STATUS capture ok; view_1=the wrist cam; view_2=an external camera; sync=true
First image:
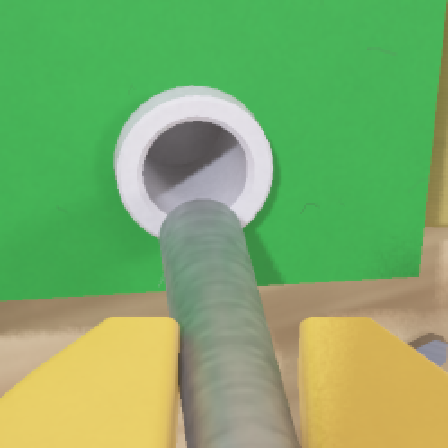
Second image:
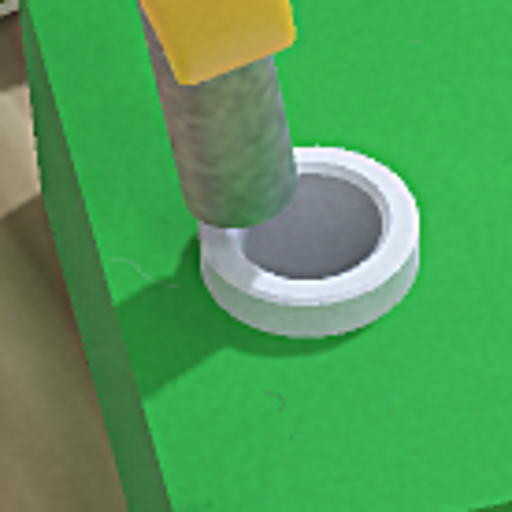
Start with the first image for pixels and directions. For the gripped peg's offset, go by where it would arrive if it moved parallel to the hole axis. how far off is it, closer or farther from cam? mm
farther, 5 mm
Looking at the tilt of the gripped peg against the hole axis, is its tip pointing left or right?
right
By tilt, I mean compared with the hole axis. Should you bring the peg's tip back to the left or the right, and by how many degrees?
The left, 4°
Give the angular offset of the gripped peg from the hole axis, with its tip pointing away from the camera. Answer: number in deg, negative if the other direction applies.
-5
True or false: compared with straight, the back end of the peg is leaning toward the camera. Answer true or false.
false
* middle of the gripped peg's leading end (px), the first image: [201, 236]
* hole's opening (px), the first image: [196, 174]
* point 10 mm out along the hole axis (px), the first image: [209, 209]
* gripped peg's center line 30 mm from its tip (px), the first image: [236, 413]
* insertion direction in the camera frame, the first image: [-0.17, -0.47, 0.87]
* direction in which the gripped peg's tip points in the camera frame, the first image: [-0.13, -0.56, 0.82]
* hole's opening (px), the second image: [308, 220]
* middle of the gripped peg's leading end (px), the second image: [240, 186]
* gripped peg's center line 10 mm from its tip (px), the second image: [219, 91]
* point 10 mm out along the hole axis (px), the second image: [303, 127]
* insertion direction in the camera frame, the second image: [0.02, 0.77, 0.63]
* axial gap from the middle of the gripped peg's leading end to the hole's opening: 5 mm
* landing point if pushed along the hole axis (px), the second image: [243, 232]
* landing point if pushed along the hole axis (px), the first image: [195, 218]
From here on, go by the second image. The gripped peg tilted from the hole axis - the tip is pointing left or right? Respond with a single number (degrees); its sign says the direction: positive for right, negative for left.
6
